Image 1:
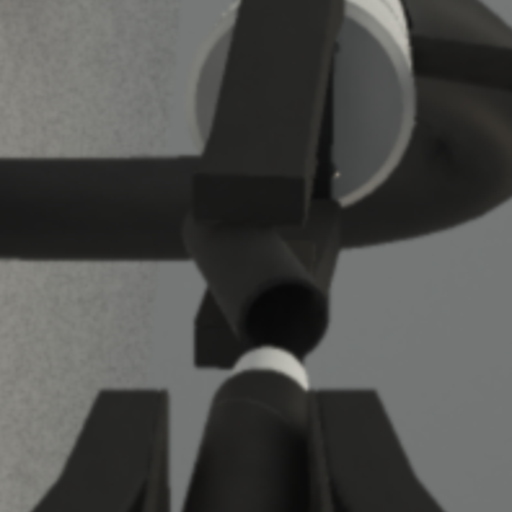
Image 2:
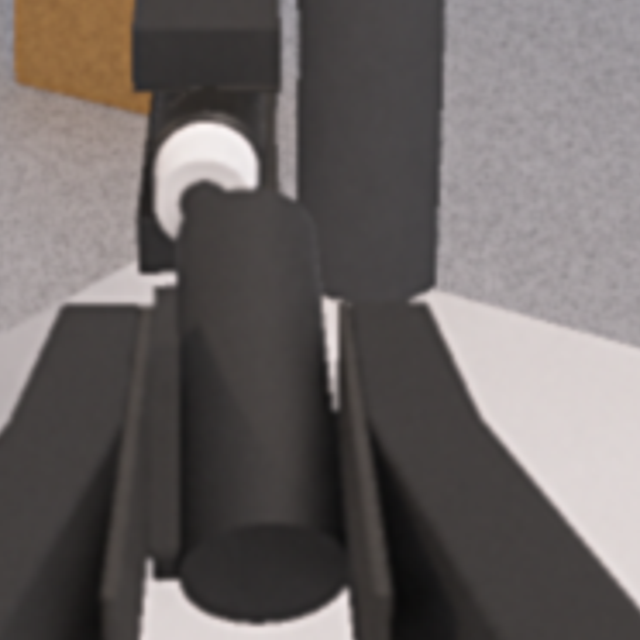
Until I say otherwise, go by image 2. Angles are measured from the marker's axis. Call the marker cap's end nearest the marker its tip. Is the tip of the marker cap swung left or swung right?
It's swung left.
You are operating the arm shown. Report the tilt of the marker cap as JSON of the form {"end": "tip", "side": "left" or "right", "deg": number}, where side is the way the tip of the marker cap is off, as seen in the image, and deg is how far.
{"end": "tip", "side": "left", "deg": 3}
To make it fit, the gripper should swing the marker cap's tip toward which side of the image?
Right
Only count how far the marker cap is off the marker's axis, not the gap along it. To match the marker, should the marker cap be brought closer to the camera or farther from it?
Farther
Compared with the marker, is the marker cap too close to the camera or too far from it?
Too close
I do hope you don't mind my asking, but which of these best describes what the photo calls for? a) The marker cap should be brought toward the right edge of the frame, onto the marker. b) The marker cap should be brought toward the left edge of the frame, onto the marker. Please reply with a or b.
b
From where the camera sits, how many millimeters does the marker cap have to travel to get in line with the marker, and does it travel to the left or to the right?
5 mm, to the left
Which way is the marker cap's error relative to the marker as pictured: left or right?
Right
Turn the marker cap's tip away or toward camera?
away
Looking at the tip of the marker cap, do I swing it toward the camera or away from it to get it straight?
Away
